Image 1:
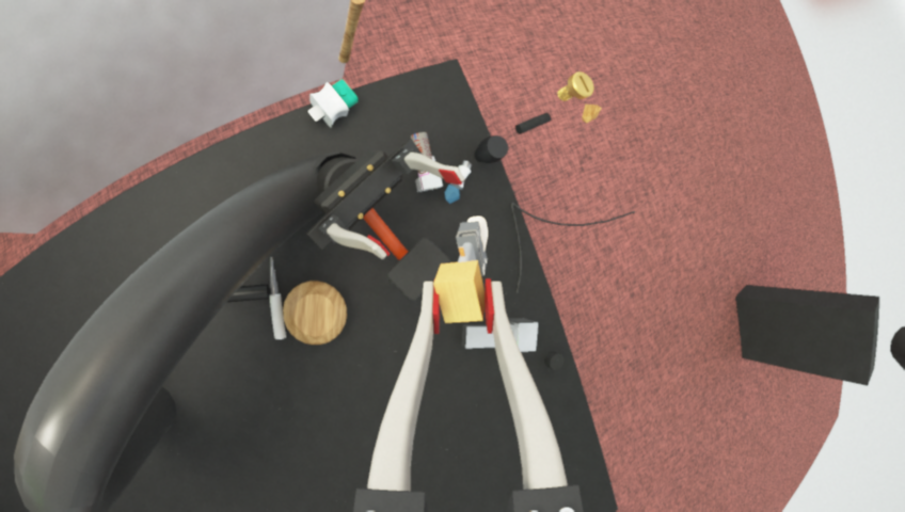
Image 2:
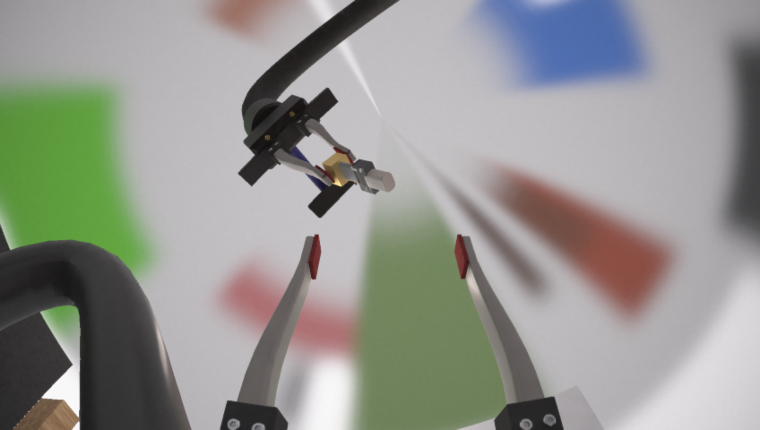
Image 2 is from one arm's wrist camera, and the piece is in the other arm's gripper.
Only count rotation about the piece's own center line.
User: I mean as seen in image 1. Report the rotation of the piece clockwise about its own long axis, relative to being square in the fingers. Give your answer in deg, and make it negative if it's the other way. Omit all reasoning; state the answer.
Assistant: -13

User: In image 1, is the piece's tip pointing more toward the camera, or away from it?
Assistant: away

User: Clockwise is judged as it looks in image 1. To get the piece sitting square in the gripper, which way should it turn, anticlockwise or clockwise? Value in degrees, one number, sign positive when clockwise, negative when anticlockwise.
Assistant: 13
